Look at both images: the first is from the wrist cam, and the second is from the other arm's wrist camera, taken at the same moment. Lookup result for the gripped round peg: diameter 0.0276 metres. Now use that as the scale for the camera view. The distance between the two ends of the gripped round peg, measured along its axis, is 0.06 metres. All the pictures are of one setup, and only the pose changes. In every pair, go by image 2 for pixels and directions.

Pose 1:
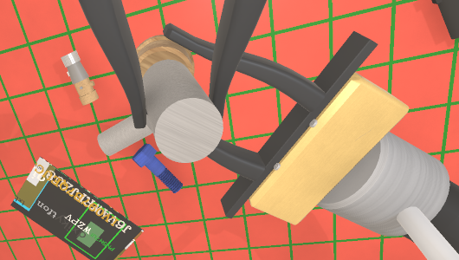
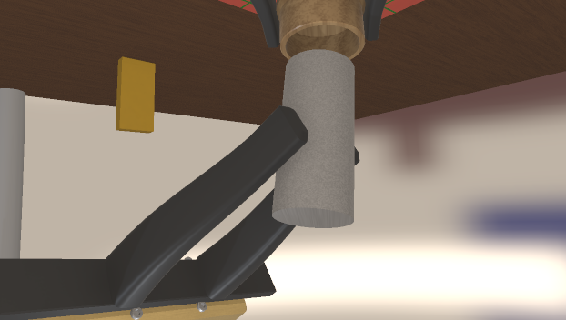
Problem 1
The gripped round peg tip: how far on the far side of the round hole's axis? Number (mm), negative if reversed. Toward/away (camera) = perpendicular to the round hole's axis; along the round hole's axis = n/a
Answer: -1.9

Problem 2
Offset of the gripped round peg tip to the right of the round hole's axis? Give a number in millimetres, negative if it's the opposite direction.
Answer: -1.4
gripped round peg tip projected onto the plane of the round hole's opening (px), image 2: (318, 44)

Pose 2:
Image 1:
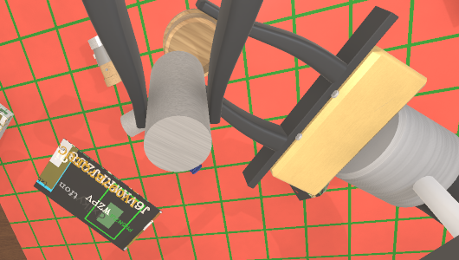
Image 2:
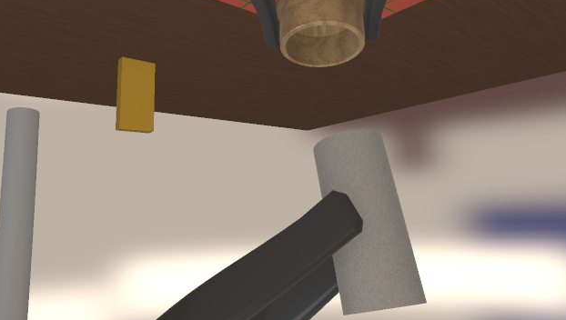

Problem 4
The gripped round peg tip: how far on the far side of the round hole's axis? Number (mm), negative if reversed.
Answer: +8.0

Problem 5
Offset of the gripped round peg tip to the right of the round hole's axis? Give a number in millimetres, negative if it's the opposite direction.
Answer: +7.8
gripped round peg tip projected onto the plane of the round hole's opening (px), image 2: (341, 55)

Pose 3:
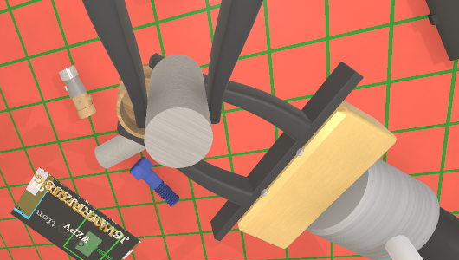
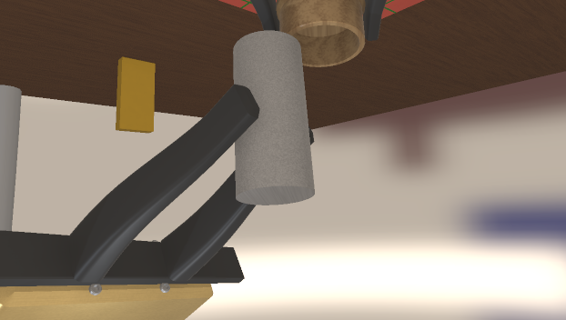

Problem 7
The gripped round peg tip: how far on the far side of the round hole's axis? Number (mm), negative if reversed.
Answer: -3.8

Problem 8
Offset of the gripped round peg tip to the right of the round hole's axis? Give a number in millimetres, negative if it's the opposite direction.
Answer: -22.7
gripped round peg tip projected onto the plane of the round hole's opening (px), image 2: (267, 43)

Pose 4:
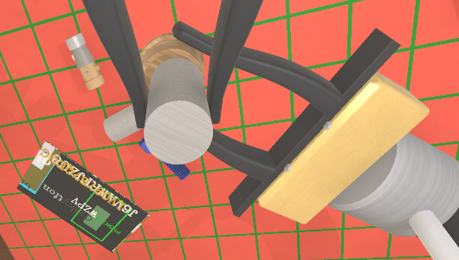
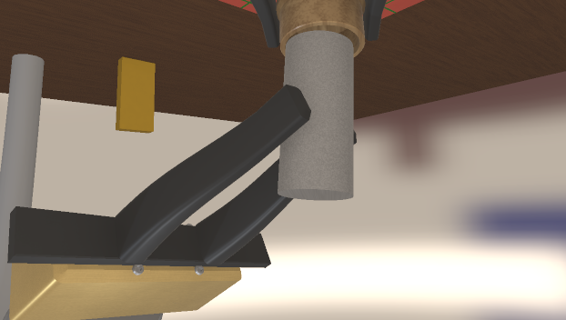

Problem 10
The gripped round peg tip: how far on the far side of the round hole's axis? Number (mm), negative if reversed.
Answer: -2.5

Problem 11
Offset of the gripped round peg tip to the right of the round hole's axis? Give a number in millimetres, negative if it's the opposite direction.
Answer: -1.3
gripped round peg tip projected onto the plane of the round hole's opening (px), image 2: (319, 43)

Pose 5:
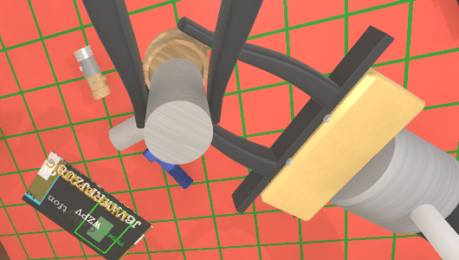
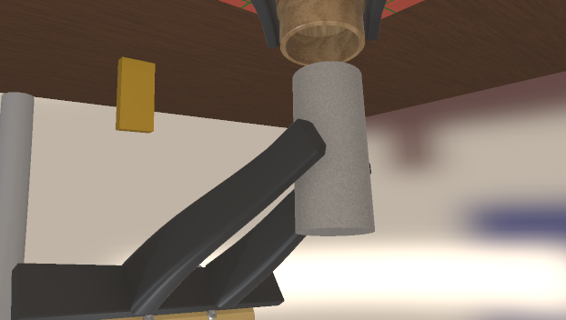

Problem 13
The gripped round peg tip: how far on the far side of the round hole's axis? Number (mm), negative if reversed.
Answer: -0.8

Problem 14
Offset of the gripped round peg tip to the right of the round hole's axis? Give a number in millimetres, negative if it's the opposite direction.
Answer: +1.2
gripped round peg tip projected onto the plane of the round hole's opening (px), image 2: (325, 45)

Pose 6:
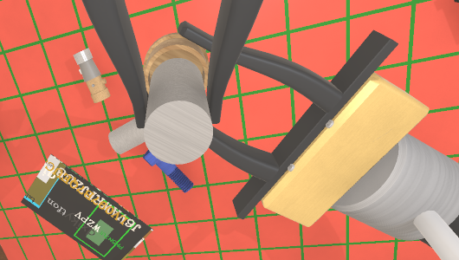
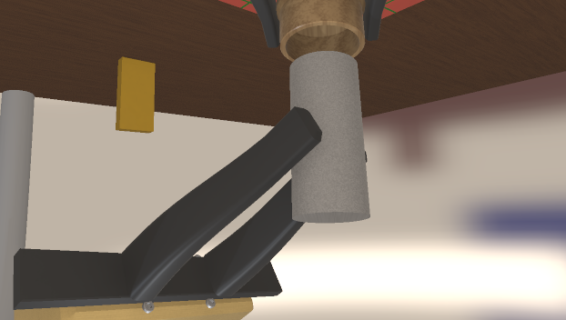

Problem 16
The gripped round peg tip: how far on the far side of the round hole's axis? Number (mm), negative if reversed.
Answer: 0.0

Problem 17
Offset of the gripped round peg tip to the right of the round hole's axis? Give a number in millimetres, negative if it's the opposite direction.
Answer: 0.0
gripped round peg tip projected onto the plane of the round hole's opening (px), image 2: (322, 46)
